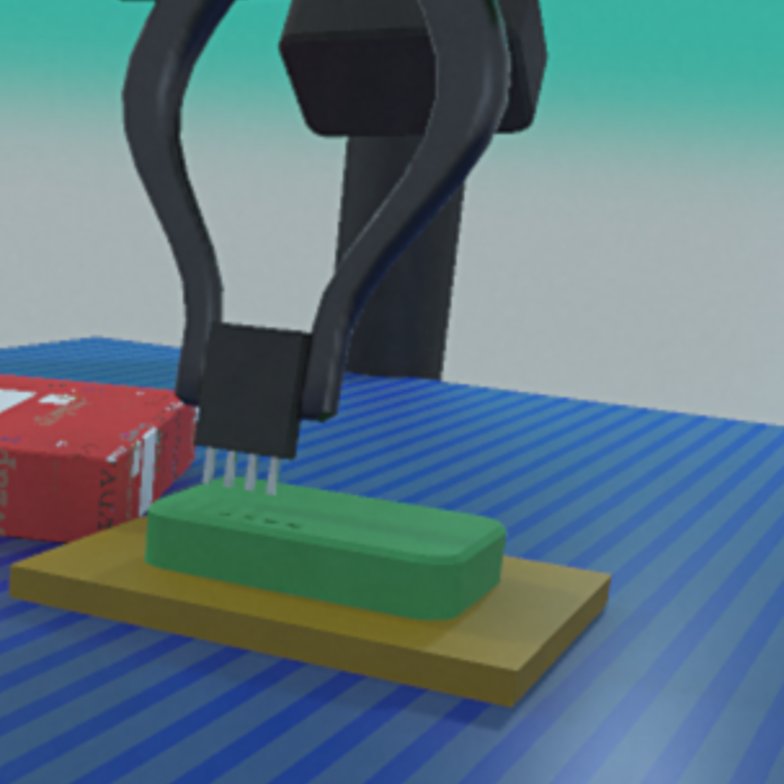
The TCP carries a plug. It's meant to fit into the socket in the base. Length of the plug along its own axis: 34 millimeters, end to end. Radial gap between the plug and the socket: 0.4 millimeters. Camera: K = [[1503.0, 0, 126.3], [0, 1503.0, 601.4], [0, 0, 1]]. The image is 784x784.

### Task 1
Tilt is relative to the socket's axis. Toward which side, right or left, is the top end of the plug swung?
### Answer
right

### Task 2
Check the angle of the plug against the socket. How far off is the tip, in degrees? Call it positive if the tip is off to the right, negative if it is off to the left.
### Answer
-3°

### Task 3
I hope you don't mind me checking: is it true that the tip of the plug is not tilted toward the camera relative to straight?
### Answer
No

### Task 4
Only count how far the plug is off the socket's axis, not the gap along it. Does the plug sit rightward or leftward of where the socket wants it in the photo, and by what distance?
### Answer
Leftward, 4.9 mm

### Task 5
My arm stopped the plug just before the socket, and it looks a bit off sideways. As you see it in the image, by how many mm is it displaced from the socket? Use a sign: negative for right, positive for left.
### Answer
+4.9 mm

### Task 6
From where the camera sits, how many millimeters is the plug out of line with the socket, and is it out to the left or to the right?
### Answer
4.9 mm, to the left

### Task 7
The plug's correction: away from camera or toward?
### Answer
Toward the camera.

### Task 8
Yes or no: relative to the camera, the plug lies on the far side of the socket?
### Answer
Yes
